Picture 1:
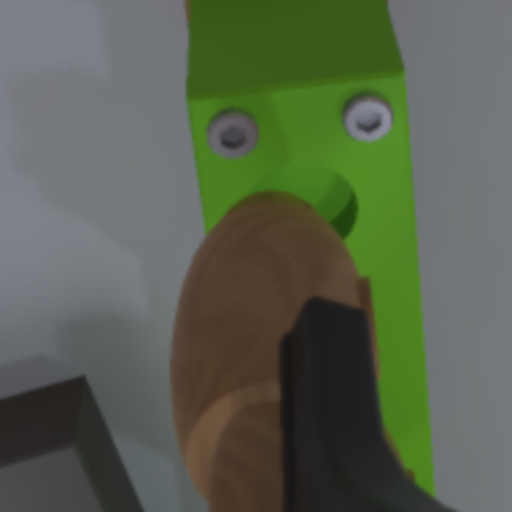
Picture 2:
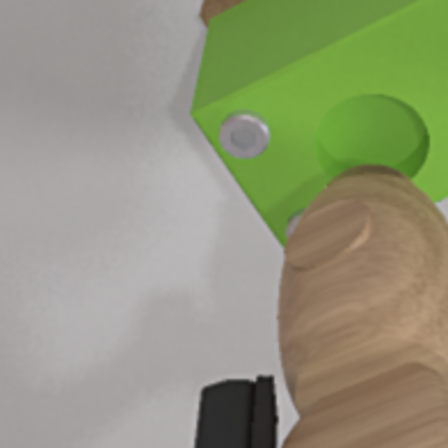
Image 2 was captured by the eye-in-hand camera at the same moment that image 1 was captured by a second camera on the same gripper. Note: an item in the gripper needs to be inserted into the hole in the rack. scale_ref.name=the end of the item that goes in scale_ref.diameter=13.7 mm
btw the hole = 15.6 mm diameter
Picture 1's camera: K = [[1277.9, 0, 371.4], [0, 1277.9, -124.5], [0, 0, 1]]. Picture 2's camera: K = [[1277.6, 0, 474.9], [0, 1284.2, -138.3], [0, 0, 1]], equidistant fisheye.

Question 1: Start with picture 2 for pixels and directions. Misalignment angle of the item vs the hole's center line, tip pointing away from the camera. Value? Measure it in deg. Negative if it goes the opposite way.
-2

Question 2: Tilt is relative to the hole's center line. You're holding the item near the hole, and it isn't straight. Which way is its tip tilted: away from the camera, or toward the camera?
toward

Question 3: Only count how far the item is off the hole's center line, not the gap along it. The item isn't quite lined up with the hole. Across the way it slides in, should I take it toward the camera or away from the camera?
toward

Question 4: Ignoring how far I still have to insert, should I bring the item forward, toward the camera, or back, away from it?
I should bring it forward.
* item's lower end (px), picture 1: (270, 233)
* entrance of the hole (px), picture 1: (300, 211)
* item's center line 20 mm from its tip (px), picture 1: (273, 337)
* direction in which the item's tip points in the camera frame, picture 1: [-0.09, -0.33, 0.94]
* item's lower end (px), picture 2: (371, 204)
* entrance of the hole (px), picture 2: (372, 144)
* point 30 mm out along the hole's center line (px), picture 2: (380, 274)
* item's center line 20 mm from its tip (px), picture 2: (374, 299)
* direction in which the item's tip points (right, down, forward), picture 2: [-0.09, -0.33, 0.94]
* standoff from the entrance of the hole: 7.6 mm
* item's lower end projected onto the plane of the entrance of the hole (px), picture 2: (369, 175)
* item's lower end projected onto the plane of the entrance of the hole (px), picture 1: (268, 199)
